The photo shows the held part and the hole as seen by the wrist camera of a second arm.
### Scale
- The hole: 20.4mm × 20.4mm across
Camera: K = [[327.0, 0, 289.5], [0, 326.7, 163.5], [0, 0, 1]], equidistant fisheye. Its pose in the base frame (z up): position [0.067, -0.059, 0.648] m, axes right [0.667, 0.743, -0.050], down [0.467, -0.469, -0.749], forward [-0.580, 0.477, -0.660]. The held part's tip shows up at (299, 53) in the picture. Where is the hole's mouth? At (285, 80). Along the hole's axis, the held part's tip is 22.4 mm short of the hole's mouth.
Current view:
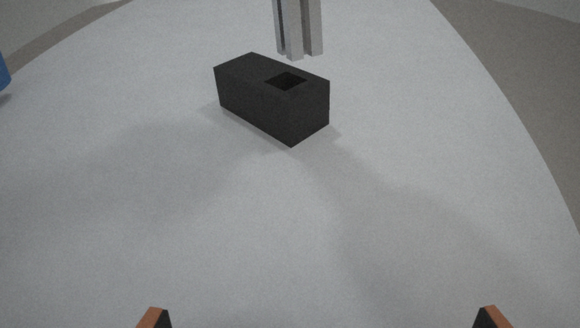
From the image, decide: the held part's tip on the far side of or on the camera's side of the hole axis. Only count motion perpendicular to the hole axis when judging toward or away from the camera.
camera's side
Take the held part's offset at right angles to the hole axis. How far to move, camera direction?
9 mm away from the camera.
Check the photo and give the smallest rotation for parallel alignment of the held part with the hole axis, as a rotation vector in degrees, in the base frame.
[0, 3, 0]
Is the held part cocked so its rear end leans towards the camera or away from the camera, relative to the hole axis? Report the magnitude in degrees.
away, 2.1°
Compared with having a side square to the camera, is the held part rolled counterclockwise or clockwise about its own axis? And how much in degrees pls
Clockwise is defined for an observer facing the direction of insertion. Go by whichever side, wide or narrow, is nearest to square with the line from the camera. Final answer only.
counterclockwise, 26.6°
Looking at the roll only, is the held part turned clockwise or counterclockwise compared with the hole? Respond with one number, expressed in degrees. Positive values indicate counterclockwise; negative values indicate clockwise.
-17.3
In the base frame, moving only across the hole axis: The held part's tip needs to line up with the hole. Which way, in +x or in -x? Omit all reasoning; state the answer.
-x
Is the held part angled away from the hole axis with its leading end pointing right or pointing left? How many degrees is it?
right, 2.0°
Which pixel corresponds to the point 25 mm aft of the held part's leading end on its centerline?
(296, 12)
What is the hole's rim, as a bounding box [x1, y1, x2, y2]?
[263, 71, 307, 91]
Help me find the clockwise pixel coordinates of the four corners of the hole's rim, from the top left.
(263, 81), (286, 71), (307, 79), (284, 91)
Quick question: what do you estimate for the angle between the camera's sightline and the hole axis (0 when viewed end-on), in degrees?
63.3°
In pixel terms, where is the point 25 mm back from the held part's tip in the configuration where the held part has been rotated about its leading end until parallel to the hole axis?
(298, 12)
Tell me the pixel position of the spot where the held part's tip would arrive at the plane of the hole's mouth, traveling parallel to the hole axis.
(300, 86)
